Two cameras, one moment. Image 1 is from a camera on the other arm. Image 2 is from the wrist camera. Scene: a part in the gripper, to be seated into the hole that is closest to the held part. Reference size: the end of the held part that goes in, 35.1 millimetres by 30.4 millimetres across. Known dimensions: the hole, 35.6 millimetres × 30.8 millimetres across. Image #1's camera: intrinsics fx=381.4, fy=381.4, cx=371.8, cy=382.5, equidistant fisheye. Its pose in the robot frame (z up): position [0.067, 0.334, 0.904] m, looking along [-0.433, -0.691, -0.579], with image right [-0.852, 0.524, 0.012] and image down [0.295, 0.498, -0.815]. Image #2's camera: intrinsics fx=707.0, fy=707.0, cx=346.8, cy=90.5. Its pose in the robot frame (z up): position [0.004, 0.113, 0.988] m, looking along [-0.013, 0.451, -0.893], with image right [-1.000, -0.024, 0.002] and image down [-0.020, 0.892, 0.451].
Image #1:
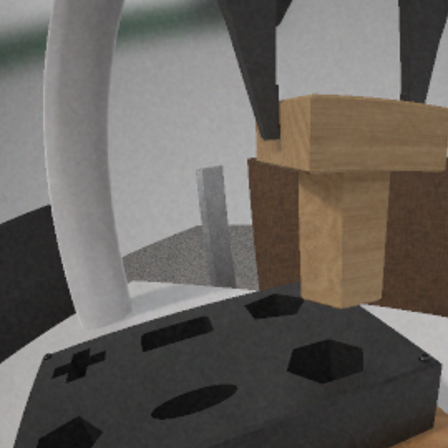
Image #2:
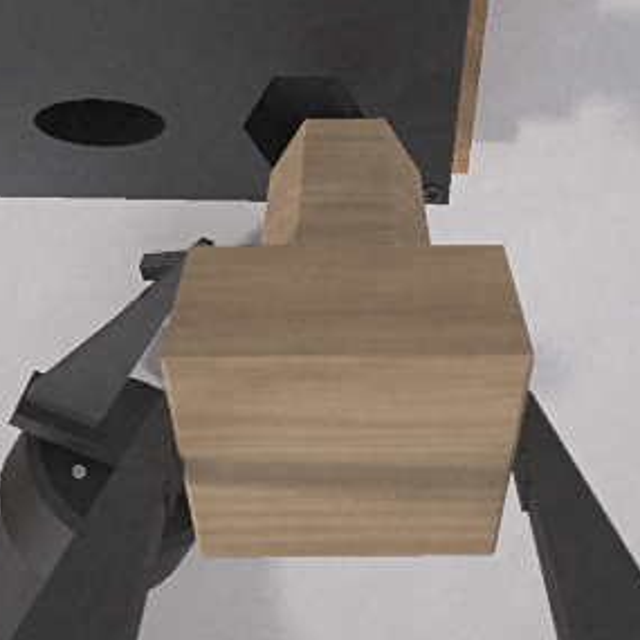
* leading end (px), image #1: (341, 291)
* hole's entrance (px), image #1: (326, 359)
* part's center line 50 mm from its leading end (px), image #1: (344, 166)
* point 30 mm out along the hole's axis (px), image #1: (322, 292)
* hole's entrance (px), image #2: (307, 127)
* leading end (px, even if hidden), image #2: (345, 169)
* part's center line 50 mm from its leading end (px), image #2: (346, 341)
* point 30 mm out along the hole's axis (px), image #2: (300, 190)
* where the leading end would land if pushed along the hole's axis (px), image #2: (345, 115)
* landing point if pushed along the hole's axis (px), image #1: (343, 348)
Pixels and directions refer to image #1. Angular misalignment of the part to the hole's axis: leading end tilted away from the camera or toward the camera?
away
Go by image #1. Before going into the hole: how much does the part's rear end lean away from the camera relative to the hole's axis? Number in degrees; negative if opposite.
-3
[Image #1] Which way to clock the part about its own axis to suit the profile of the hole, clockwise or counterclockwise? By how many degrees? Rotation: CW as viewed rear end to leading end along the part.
clockwise, 1 deg
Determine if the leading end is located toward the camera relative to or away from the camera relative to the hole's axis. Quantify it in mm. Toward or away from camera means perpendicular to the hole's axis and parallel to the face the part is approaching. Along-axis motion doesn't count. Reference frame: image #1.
away, 8.2 mm
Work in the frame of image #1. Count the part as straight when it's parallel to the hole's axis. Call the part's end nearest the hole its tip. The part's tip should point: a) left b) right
b
